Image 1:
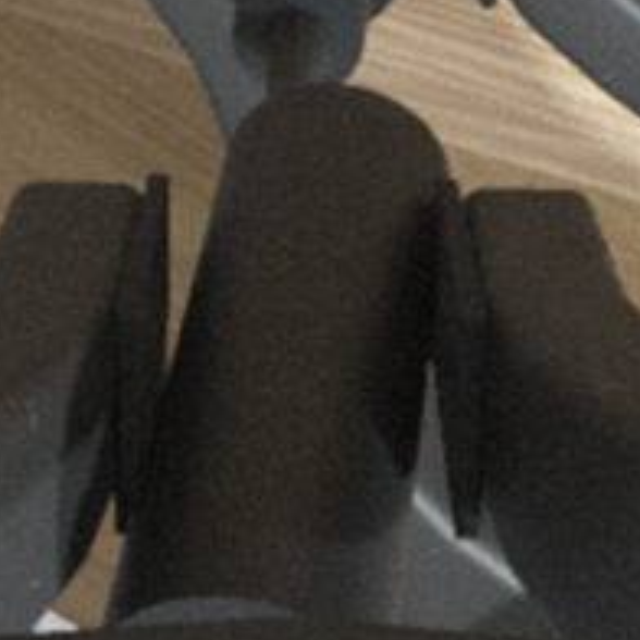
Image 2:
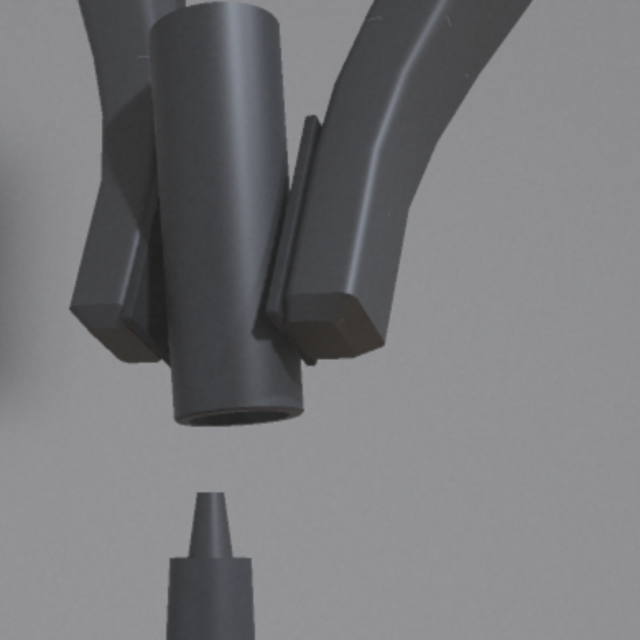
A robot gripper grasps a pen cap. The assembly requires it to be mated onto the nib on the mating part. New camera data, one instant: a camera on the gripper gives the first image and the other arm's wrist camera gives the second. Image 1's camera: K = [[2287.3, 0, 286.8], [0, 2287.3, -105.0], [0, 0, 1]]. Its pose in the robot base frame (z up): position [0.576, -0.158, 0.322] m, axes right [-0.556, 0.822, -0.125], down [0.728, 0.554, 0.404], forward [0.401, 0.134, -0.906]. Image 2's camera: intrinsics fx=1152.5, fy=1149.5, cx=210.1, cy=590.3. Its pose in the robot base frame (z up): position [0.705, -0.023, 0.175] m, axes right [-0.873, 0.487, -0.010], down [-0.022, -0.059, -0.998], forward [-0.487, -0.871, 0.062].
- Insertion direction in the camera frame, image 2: [0.00, 1.00, 0.03]
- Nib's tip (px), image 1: (290, 98)
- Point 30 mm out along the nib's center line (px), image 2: (210, 213)
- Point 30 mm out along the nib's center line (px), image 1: (250, 415)
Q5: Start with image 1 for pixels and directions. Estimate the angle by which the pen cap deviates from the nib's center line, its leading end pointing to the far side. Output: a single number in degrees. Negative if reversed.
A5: -2
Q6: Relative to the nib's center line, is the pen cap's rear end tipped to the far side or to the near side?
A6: Far side
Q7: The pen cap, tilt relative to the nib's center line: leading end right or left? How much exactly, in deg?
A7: Right, 3°
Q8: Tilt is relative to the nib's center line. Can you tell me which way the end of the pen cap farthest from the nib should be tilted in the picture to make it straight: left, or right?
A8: Right
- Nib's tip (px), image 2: (210, 492)
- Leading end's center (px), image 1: (338, 173)
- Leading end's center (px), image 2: (239, 418)
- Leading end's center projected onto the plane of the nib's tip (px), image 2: (239, 491)
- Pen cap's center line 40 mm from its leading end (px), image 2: (214, 40)
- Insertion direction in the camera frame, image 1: [0.07, -0.48, 0.87]
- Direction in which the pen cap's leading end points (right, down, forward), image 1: [0.13, -0.50, 0.86]
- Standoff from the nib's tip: 7.8 mm
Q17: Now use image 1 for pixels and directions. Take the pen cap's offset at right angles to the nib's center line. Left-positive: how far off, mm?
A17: -3.5 mm
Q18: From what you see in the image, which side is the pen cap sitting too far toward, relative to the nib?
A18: The right
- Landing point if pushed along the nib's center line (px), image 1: (344, 101)
